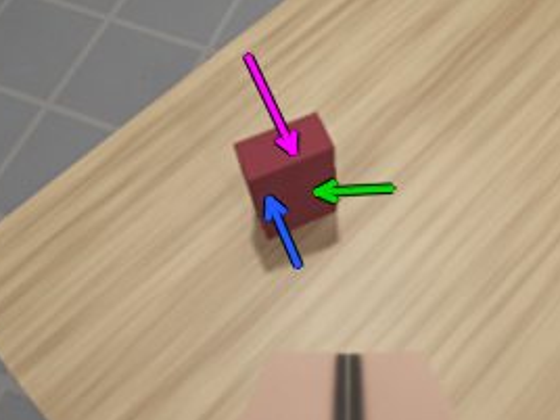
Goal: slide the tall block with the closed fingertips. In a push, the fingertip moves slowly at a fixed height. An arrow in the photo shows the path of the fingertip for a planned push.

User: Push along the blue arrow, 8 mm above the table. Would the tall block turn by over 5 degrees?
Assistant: Yes
